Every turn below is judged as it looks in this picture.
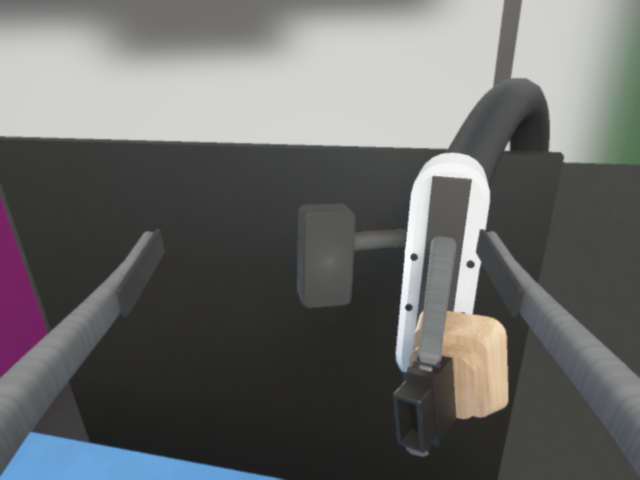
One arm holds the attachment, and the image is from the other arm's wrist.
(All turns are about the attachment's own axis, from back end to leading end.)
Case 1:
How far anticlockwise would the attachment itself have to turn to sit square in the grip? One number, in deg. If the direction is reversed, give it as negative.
-10
